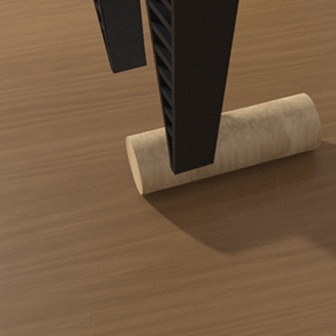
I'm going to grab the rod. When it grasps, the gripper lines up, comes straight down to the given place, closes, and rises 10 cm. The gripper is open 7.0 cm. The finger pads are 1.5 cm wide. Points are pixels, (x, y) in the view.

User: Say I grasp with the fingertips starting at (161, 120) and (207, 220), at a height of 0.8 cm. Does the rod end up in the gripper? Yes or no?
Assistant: Yes
